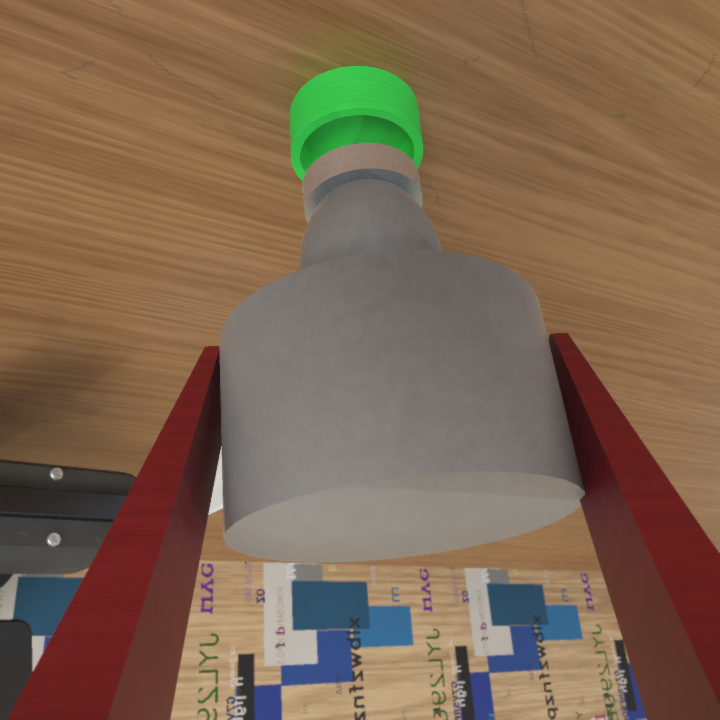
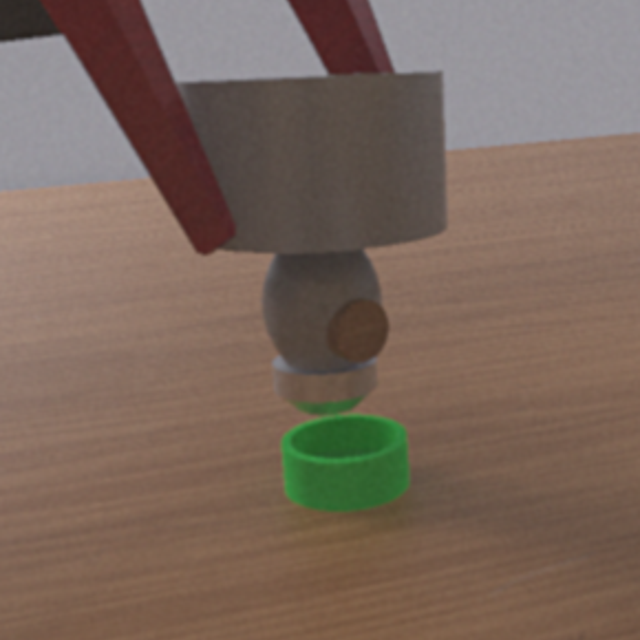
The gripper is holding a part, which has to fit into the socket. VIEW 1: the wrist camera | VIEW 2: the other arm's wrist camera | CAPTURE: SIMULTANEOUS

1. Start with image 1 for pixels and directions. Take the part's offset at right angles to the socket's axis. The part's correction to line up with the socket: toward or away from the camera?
Away
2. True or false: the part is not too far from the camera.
True
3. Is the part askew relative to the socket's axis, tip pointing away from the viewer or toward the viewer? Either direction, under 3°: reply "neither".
neither
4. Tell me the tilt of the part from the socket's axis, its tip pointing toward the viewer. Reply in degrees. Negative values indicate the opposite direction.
0
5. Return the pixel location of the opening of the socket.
[357, 156]
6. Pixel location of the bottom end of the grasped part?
[358, 165]
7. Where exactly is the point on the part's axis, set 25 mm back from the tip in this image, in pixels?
[371, 267]
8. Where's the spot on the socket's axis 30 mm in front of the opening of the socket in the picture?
[366, 275]
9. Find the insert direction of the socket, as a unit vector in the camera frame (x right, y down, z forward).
[-0.07, -0.91, 0.42]
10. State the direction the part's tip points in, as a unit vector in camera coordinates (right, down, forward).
[-0.10, -0.90, 0.43]
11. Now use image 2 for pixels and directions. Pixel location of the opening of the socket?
[344, 436]
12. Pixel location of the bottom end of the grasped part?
[327, 406]
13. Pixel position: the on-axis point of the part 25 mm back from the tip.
[321, 299]
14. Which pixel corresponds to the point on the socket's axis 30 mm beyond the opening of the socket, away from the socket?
[335, 309]
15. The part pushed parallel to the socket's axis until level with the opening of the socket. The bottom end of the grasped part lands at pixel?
[329, 432]
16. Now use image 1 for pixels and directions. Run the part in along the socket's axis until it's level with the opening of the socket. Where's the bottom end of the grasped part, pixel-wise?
[356, 141]
